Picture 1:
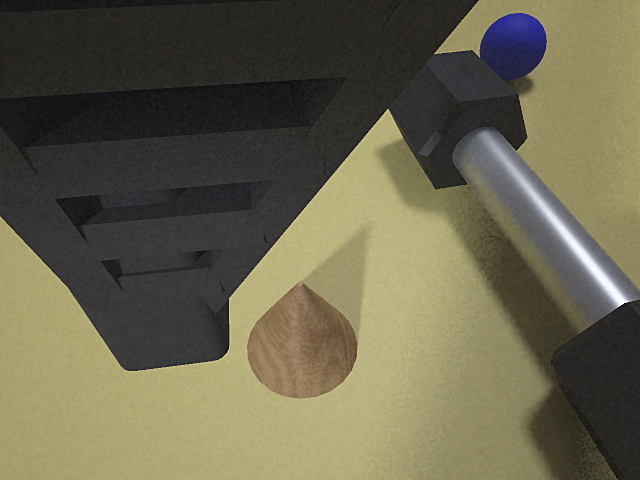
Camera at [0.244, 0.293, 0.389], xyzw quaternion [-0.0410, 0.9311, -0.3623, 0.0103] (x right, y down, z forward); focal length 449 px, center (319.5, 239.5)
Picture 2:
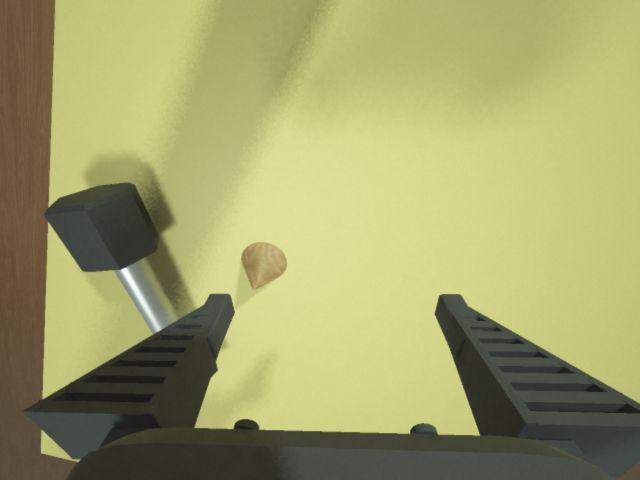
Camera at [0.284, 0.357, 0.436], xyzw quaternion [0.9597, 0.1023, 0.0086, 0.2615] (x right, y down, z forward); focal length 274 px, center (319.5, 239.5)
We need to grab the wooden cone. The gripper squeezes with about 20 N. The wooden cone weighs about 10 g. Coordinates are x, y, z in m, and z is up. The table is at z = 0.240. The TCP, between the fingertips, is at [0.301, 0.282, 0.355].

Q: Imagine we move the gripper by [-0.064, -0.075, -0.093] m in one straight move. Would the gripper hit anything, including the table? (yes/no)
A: no

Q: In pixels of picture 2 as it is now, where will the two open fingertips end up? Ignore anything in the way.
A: [186, 276] and [284, 276]

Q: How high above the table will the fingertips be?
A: 0.023 m

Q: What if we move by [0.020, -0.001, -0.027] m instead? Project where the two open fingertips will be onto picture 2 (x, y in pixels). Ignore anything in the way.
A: [291, 272] and [457, 272]

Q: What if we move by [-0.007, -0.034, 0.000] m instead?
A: [214, 354] and [389, 356]

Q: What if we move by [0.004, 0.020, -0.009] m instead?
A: [252, 253] and [459, 252]

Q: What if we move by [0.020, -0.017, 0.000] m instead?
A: [276, 339] and [462, 341]

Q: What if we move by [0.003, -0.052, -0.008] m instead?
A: [239, 365] and [393, 367]

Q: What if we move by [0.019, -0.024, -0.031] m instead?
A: [284, 301] and [433, 302]

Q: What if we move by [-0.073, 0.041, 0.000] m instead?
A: [1, 164] and [258, 158]

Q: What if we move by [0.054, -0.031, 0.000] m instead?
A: [344, 370] and [519, 373]
